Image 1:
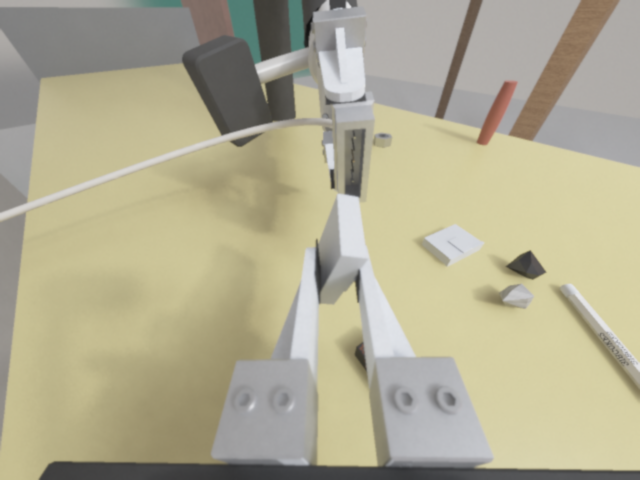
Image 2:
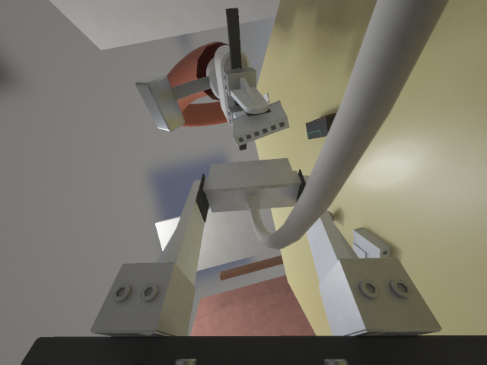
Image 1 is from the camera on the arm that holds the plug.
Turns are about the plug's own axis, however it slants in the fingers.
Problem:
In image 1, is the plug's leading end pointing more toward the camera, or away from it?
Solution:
Away
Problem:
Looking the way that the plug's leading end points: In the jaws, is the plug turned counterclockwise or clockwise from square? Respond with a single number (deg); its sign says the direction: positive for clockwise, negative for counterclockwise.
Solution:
17.7
